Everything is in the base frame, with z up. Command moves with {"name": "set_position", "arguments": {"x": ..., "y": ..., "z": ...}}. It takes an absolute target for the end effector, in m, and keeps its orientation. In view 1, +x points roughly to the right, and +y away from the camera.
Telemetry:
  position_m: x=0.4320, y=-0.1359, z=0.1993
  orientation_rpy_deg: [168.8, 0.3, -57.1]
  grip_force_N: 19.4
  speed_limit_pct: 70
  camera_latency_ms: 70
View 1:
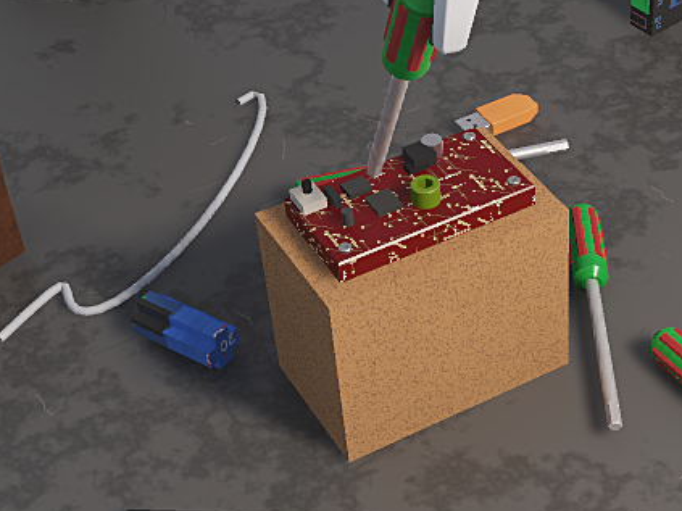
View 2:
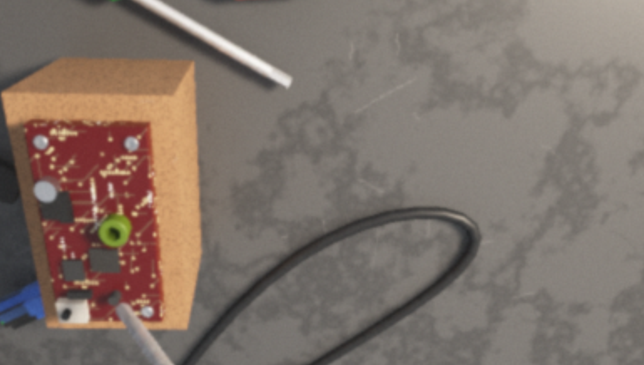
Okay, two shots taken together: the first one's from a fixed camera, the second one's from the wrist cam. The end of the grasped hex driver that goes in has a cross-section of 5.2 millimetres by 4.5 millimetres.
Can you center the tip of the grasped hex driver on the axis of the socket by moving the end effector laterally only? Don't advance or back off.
{"name": "set_position", "arguments": {"x": 0.4476, "y": -0.1213, "z": 0.1993}}
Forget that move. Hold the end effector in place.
{"name": "set_position", "arguments": {"x": 0.4320, "y": -0.1359, "z": 0.1993}}
